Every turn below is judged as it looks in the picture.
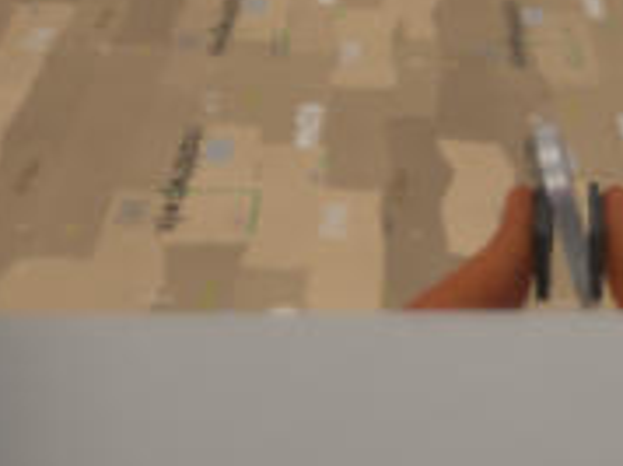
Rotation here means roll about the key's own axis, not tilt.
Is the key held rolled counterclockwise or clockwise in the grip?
counterclockwise
